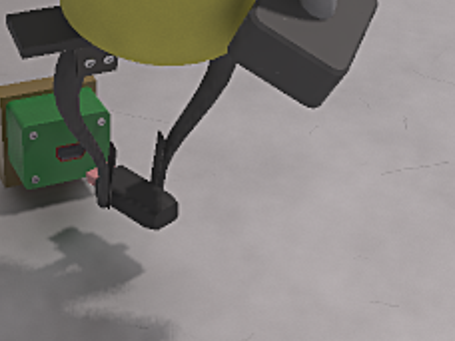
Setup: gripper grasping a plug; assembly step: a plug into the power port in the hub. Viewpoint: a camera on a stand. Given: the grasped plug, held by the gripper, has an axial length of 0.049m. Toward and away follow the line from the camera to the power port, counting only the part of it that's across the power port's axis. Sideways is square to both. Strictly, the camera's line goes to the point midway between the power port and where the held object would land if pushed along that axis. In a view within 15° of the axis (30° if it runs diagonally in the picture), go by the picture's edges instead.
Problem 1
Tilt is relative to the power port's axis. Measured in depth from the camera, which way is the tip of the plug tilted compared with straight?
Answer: Toward the camera
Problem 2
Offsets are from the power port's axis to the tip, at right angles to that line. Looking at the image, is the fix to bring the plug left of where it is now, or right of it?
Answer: The fix is to bring it left.
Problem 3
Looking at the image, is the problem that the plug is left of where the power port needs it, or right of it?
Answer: It's right of it.
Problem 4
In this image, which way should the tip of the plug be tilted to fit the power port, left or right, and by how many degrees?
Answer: Right, 18 degrees
